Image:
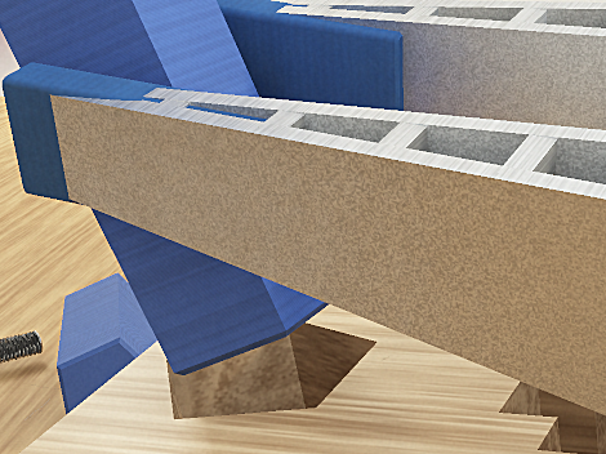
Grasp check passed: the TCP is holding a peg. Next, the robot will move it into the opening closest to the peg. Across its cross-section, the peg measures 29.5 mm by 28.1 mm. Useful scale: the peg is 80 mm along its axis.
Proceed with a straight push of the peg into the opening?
Not yet. Tilt the peg's rear end 12° right and 14° closer to the camera, pivoting on its leading end. Then slide it straight in.
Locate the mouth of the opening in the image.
(264, 367)
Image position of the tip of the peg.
(254, 334)
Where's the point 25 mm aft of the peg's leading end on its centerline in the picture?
(181, 180)
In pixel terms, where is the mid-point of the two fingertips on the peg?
(104, 82)
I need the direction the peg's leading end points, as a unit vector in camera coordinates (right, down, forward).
[0.37, 0.87, 0.32]
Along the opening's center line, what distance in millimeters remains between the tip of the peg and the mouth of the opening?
6 mm
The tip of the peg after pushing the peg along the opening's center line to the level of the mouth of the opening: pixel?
(262, 369)
